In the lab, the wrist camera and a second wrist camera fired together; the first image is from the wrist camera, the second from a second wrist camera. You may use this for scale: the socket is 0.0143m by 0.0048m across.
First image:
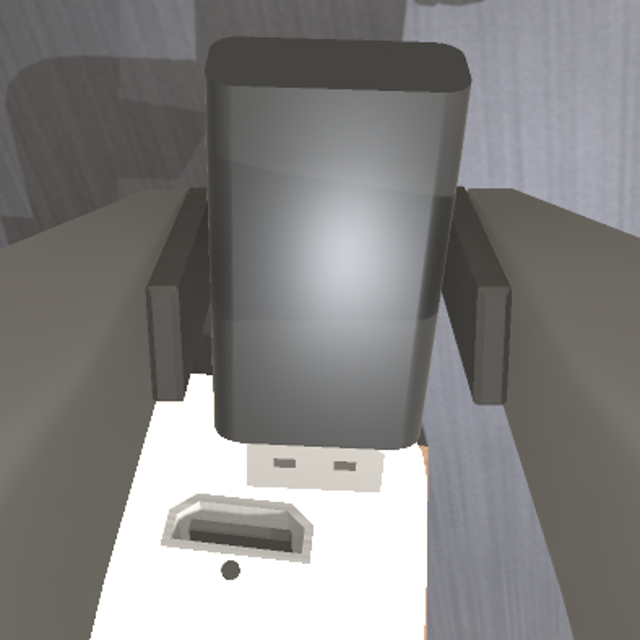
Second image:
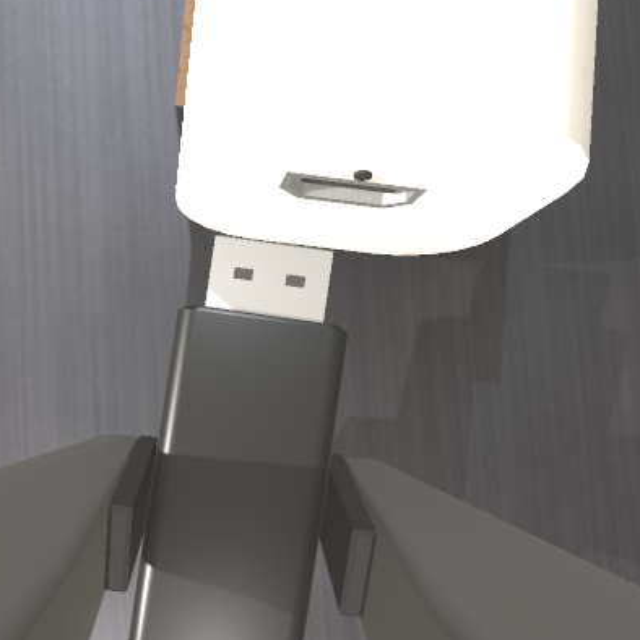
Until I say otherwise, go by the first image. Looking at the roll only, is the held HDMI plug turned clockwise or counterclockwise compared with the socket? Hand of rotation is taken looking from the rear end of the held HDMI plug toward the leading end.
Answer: Counterclockwise

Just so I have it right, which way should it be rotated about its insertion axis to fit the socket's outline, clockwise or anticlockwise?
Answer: Clockwise

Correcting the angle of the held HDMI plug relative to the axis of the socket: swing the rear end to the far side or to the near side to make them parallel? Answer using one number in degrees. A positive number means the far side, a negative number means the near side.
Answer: -3

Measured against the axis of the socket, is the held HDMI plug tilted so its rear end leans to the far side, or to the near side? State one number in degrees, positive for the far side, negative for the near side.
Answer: 3

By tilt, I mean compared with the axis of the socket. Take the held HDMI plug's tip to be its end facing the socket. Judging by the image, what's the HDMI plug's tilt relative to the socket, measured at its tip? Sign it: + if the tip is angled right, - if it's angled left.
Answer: -3°

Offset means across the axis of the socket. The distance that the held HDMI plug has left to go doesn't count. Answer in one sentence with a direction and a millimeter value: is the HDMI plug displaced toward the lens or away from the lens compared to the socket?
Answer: It is displaced 1.4 mm away from the lens.

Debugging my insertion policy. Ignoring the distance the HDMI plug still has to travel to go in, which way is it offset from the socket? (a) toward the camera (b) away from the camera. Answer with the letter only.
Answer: b
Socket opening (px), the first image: [239, 525]
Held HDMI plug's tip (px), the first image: [313, 473]
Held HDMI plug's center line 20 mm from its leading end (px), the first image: [321, 336]
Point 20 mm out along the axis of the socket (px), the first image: [226, 409]
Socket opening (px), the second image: [348, 192]
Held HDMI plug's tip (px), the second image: [273, 246]
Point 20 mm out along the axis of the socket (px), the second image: [334, 358]
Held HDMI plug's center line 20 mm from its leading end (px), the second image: [248, 409]
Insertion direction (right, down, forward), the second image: [0.10, -0.99, 0.08]
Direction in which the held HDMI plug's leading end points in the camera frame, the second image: [0.15, -0.99, 0.01]
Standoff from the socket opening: 6.6 mm
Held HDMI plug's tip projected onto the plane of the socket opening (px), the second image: [277, 193]
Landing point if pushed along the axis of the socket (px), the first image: [314, 509]

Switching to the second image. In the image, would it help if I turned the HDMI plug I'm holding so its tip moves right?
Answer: No

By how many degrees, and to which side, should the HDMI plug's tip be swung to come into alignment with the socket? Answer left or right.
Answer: 3 degrees, left

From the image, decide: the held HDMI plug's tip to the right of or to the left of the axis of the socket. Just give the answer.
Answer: Left

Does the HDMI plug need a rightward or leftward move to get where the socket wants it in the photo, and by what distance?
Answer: Rightward, 8.4 mm
